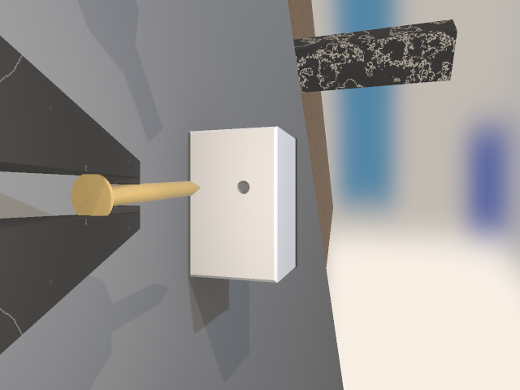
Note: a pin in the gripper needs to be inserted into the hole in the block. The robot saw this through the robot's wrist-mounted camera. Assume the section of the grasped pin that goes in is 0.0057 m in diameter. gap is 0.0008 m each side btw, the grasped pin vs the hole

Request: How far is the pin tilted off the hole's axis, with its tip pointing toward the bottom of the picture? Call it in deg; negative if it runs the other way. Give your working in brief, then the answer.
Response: Tip at (199, 187)
50 mm back along its center line: (116, 195)
If it were straight, that would be at (117, 184)
The difference has a component of 11.3 px toward the bottom of the picture
At about 3.6 px/mm, that's 11.3 / 3.6 = 3.1 mm
Its tail end leans asin(3.1 / 50) = 4° that way, so its tip points toward the top of the picture
So: -4
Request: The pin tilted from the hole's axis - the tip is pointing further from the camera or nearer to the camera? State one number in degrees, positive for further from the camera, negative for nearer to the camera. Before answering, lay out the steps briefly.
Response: Tip at (199, 187)
50 mm back along its center line: (116, 195)
If it were straight, that would be at (117, 184)
The difference has a component of 1.1 px further from the camera
At about 3.03 px/mm, that's 1.1 / 3.03 = 0.4 mm
Its tail end leans asin(0.4 / 50) = 0° that way
So: 0
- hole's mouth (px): (243, 187)
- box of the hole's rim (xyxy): [237, 180, 249, 194]
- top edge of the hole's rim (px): (243, 180)
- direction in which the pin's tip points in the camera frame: [0.31, -0.06, 0.95]
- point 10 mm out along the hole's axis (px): (236, 186)
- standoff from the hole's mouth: 50.2 mm
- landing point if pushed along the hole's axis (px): (241, 189)
